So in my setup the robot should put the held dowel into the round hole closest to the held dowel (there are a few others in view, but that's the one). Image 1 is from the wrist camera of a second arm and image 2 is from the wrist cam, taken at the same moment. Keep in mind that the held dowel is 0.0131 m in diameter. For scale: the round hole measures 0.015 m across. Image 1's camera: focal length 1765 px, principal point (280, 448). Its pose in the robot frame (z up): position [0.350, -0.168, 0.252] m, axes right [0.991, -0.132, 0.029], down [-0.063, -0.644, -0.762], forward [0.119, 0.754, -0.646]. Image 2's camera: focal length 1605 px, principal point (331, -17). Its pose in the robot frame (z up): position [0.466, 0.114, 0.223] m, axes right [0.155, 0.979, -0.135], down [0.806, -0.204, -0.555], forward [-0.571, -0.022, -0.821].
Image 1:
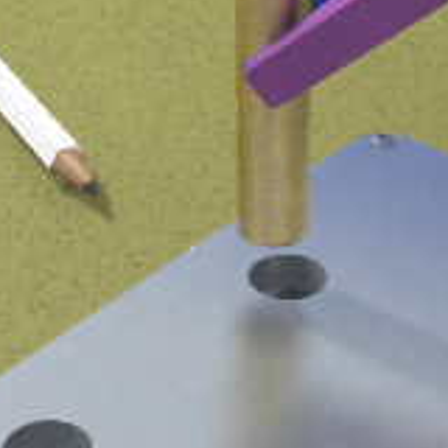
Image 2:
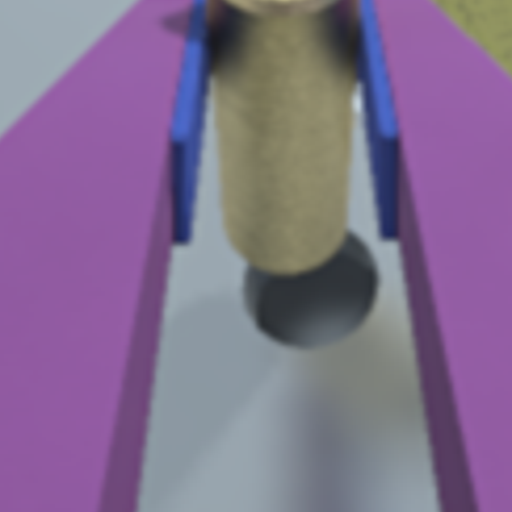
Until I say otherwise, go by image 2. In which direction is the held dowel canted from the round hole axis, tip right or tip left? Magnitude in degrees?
left, 9°

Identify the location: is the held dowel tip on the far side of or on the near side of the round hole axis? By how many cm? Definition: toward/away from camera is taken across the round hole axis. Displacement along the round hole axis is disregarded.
far side, 0.31 cm
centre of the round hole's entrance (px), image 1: (287, 276)
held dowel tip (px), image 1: (273, 234)
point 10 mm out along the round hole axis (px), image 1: (289, 231)
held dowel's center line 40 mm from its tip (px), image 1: (272, 20)
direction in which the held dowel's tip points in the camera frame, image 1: [0.00, 0.85, 0.52]
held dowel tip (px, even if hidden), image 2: (285, 220)
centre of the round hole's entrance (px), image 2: (310, 283)
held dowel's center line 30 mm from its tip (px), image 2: (283, 62)
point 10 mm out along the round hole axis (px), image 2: (296, 244)
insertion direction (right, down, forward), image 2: [0.13, 0.56, 0.82]
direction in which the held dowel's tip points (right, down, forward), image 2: [-0.02, 0.59, 0.81]
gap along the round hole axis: 1.00 cm
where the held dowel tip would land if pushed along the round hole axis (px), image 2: (299, 259)
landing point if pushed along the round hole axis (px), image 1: (272, 279)

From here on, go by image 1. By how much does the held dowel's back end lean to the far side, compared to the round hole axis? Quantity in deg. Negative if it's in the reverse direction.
9

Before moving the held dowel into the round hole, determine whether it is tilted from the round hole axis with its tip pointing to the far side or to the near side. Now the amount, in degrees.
near side, 9°
